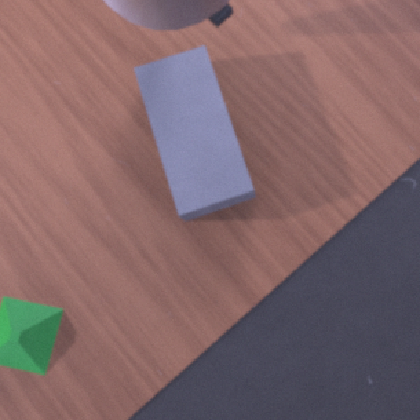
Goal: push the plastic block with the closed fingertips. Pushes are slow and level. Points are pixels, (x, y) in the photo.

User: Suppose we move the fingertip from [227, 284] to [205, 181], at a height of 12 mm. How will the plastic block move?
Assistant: It slides along with almost no turn.

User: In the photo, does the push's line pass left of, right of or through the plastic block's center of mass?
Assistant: Through it

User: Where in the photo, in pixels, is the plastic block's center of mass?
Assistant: [195, 133]

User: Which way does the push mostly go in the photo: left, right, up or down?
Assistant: up
